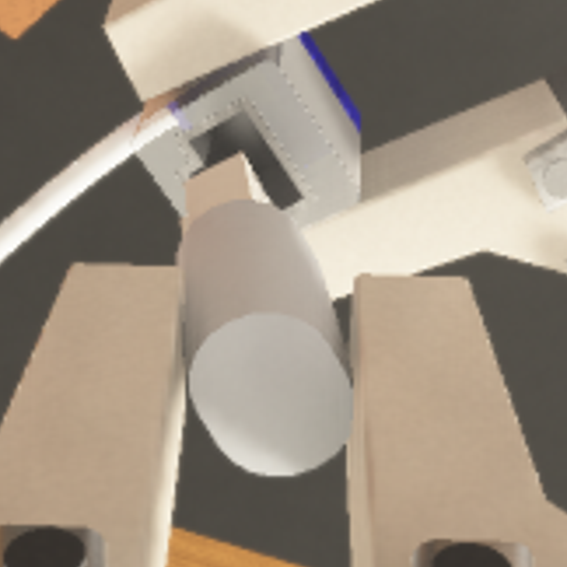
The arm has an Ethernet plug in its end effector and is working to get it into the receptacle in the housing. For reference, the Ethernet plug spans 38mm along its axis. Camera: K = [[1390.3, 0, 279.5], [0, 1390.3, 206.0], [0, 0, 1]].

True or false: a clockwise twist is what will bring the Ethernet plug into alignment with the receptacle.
False
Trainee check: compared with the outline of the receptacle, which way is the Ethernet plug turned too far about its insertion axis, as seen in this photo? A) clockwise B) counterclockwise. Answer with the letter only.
A
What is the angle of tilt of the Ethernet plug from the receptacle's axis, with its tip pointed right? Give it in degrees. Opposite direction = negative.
-7.3
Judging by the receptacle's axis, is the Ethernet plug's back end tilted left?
No
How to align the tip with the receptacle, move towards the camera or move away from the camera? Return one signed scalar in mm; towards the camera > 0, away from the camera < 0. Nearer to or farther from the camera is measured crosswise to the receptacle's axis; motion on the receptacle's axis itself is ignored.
0.1
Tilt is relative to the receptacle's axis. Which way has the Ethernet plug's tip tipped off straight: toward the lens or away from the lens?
Away from the lens, by 6.0°.
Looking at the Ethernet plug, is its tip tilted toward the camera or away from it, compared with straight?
away
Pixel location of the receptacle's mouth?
(246, 169)
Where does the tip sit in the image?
(240, 212)
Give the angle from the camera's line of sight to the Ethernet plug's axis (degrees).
21.9 deg
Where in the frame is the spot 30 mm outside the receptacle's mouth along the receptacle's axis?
(223, 310)
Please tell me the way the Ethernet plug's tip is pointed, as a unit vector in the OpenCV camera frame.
[-0.09, -0.36, 0.93]
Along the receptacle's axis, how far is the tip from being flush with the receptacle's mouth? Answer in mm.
10.3 mm
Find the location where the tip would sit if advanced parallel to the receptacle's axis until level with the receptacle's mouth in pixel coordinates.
(247, 170)
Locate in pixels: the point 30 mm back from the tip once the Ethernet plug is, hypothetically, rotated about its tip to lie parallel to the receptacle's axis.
(213, 374)
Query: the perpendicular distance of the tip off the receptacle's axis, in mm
0.1 mm
